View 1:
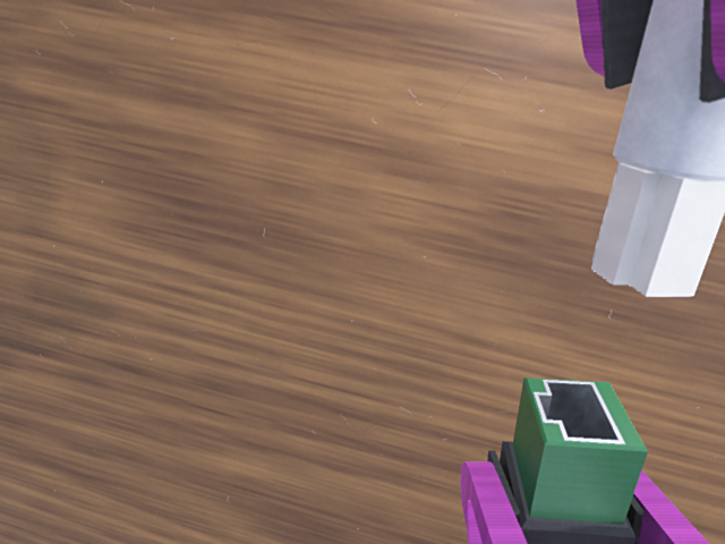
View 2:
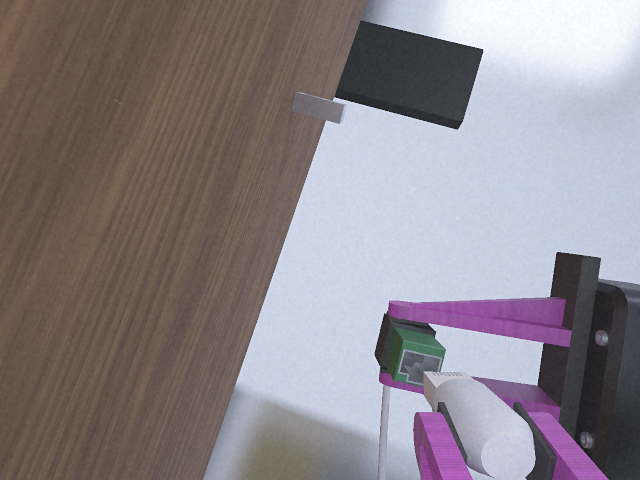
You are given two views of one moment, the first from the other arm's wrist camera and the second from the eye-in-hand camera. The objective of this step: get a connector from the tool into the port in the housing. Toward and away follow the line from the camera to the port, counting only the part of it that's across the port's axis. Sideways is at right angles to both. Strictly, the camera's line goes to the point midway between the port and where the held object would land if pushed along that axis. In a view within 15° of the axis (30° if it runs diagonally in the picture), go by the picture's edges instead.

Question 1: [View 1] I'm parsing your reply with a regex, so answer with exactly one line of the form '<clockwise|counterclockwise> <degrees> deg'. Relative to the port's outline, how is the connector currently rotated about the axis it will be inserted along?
counterclockwise 13 deg
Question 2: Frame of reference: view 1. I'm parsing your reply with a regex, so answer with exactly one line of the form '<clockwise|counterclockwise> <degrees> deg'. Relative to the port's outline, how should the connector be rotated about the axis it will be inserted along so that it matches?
clockwise 13 deg
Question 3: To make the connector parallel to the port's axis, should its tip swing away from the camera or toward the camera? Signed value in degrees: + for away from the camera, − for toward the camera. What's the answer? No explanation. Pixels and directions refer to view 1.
+5
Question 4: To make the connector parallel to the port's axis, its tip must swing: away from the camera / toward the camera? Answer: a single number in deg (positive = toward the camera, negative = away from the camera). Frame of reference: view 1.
-5
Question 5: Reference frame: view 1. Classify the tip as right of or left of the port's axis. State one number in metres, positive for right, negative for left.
+0.0031
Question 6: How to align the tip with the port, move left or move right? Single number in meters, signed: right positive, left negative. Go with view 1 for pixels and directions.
-0.0031
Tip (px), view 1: (638, 278)
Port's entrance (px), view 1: (580, 409)
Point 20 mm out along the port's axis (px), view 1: (607, 299)
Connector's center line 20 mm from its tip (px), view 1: (686, 126)
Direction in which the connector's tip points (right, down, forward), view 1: [-0.06, 0.92, 0.38]
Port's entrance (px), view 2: (420, 365)
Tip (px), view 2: (444, 383)
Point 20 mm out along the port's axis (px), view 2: (438, 390)
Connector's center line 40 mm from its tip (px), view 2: (505, 454)
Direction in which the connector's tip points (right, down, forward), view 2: [0.02, 0.04, 1.00]
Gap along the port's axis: 0.0233 m
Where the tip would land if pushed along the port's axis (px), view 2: (421, 355)
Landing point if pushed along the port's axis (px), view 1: (603, 409)
